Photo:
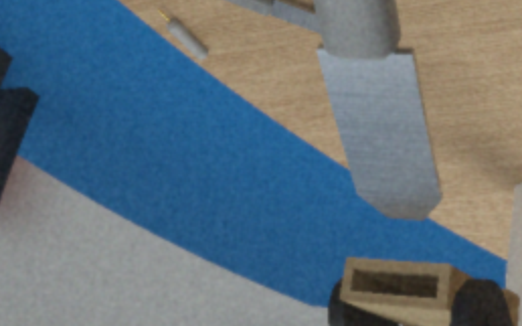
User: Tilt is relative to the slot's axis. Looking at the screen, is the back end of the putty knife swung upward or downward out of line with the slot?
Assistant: upward

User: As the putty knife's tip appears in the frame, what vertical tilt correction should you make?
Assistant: Tip tilted up

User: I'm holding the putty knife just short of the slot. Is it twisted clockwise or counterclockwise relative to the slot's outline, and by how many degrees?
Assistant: Counterclockwise, 5.6 degrees.

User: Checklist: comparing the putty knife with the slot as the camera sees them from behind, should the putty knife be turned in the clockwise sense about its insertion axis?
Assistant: Yes

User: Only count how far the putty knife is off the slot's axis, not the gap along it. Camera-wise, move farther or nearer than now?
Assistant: Nearer

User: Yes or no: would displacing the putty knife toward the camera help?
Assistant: Yes

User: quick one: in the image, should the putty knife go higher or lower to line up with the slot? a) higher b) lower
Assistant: b

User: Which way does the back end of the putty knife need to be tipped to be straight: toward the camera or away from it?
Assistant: The back end needs to be tipped away from the camera.

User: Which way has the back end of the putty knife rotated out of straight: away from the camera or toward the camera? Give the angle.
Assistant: Toward the camera, 4.1°

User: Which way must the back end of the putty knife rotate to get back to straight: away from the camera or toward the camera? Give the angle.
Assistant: Away from the camera, 4.1°
